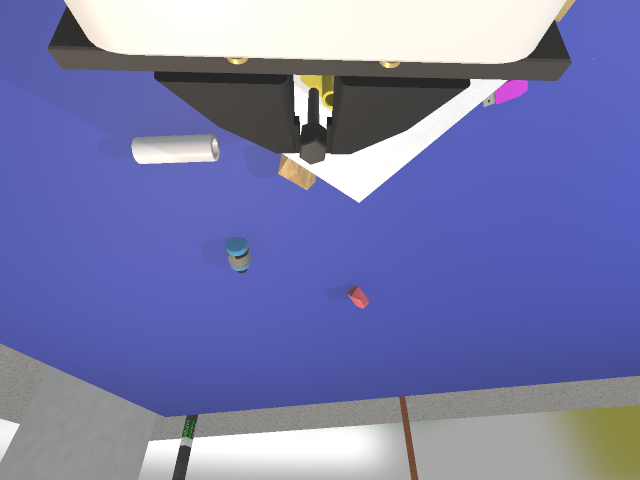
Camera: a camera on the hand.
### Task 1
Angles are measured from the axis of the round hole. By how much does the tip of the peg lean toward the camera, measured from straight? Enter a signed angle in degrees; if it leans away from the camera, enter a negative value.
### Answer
-2°

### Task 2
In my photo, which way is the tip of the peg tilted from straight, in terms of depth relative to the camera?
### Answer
Away from the camera

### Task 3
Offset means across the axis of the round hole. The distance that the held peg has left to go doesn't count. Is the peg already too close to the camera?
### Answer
Yes

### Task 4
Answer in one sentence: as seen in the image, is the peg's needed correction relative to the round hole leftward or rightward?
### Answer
Its needed correction is rightward.

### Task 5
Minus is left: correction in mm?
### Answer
7.5 mm

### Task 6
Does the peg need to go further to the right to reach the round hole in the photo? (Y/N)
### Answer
Y
